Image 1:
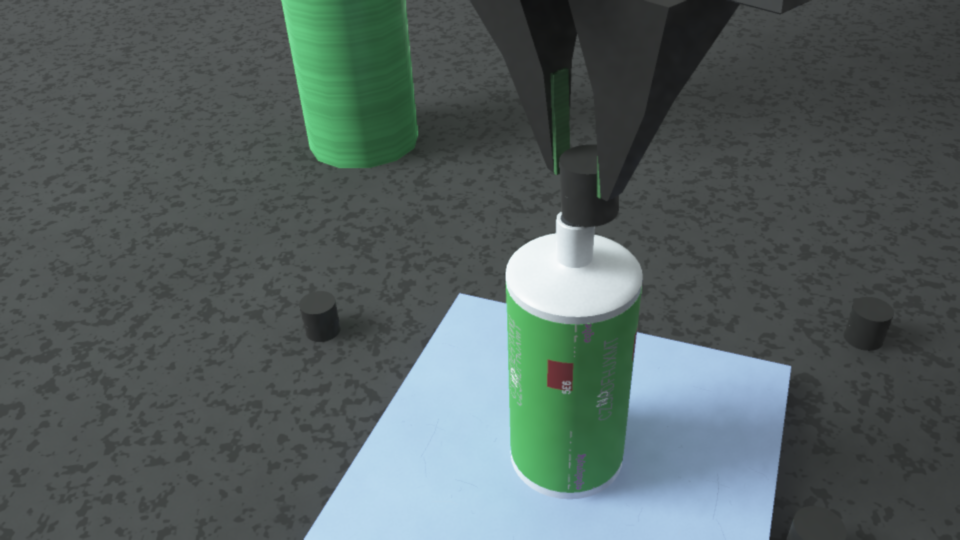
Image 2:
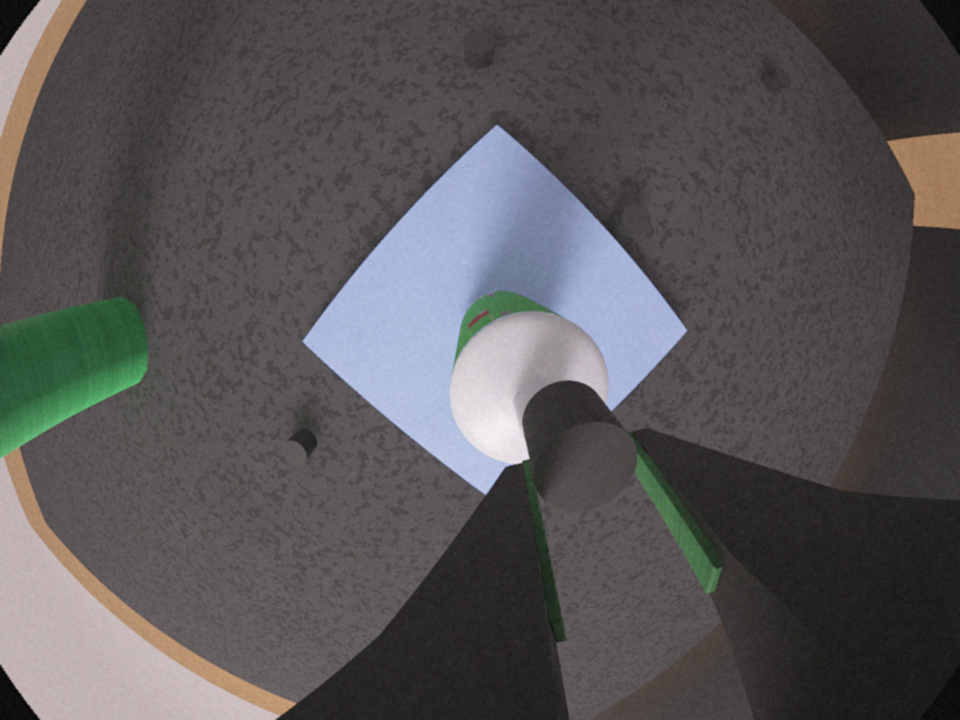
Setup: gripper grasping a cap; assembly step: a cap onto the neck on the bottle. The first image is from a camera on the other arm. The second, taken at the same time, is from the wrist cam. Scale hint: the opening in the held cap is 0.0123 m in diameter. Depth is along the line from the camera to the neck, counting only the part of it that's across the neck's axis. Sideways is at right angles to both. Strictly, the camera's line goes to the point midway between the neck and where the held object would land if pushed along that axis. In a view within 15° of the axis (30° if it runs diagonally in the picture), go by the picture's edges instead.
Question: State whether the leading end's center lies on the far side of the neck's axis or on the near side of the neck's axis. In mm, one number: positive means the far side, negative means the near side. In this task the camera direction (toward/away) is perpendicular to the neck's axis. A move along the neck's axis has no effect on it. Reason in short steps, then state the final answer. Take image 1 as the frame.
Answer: Image 1: leading end at (589, 211), neck at (575, 218)
Image 2: leading end at (563, 419), neck at (548, 428)
Let g be the gap along the axis, d the offset away from image 1's camera, and s the offset to the right in image 1
s ≈ 4.1 mm
In image 1 it looks 2.1 mm out along the axis: 0.83 g + 0.56 d - 0.01 s = 2.1
In image 2 it looks -0.2 mm out along the axis: 0.48 g - 0.72 d - 0.5 s = -0.2
Solving: g = 3.0 mm, d = -0.6 mm
Final answer: -0.6
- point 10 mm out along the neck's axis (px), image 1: (577, 190)
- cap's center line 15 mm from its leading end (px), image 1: (589, 168)
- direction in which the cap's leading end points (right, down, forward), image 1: [0.09, 0.79, 0.61]
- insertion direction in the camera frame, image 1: [0.04, 0.78, 0.62]
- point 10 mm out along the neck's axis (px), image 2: (558, 451)
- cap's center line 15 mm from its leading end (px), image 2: (582, 460)
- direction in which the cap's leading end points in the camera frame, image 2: [0.01, -0.29, 0.96]
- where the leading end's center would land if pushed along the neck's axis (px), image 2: (560, 413)
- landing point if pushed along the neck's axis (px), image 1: (589, 219)
